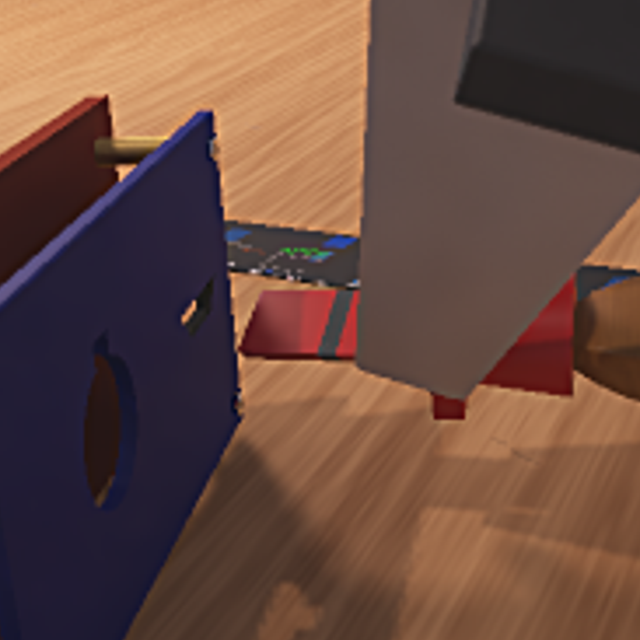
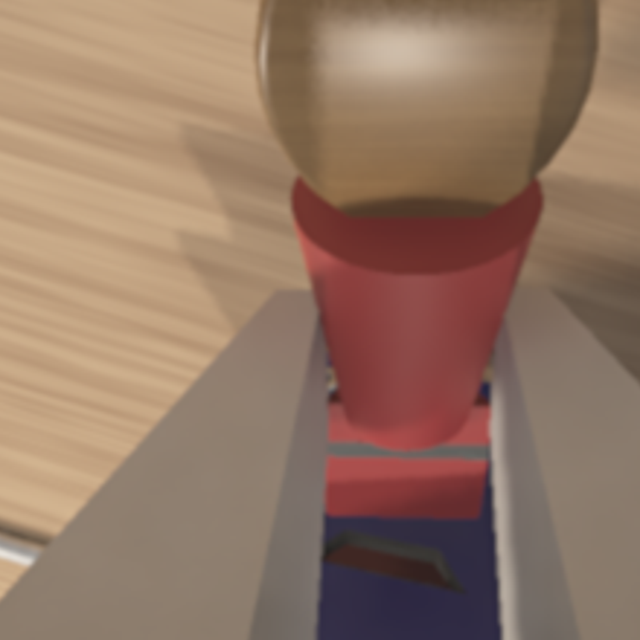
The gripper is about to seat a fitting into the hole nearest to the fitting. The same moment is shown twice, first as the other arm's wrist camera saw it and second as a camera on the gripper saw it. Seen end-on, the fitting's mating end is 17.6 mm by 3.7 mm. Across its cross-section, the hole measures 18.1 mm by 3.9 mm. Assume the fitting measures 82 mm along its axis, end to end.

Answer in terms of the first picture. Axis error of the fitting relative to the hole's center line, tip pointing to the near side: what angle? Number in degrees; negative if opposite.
-1.2
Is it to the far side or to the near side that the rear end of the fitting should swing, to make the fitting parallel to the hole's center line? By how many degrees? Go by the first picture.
1.2° to the far side
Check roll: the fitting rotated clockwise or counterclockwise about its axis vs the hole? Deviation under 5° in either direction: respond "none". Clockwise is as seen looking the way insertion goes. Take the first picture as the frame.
counterclockwise
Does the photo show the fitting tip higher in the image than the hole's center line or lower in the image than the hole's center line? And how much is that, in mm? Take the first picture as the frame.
3 mm lower
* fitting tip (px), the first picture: [250, 329]
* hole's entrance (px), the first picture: [200, 310]
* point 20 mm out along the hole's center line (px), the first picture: [320, 310]
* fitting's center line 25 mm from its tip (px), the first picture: [405, 332]
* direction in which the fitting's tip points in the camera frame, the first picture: [-0.94, -0.01, 0.34]
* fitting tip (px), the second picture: [401, 503]
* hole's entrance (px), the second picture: [387, 557]
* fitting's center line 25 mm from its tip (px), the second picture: [407, 376]
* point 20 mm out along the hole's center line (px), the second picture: [385, 469]
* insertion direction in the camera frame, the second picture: [0.10, 0.58, 0.81]
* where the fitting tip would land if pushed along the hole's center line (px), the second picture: [401, 539]
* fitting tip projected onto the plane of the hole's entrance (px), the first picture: [200, 328]
